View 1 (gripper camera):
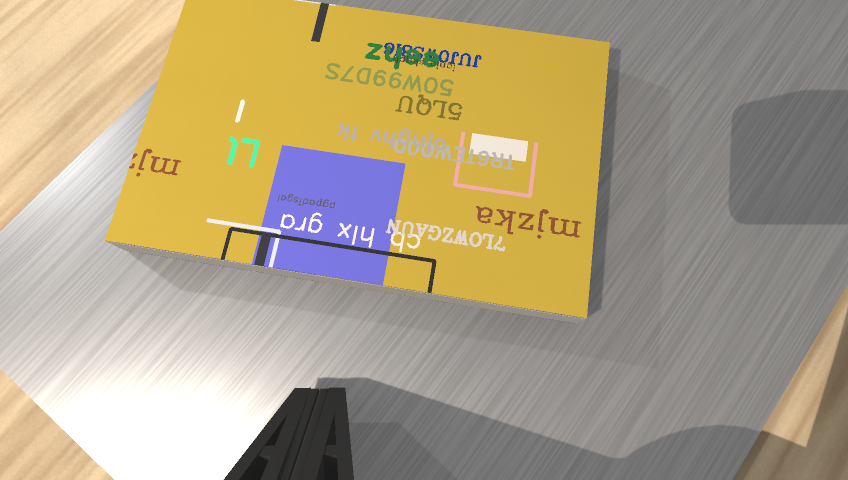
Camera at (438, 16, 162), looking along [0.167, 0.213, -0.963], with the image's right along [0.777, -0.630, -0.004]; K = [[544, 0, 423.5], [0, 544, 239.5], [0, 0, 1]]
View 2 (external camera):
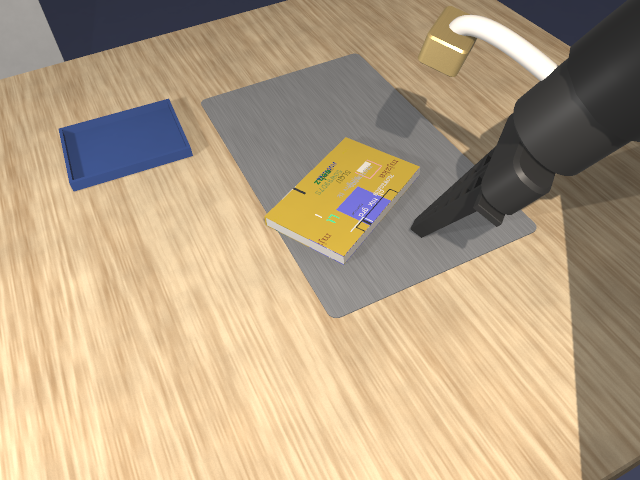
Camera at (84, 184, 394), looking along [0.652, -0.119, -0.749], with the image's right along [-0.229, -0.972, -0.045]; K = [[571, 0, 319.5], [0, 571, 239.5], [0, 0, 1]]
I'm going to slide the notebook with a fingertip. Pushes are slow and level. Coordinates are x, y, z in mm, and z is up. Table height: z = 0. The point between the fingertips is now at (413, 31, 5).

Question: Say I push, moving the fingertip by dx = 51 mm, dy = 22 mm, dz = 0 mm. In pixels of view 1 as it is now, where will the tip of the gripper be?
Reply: (416, 239)

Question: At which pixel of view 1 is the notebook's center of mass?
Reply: (372, 144)

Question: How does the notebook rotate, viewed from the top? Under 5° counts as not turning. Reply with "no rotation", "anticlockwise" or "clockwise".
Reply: anticlockwise
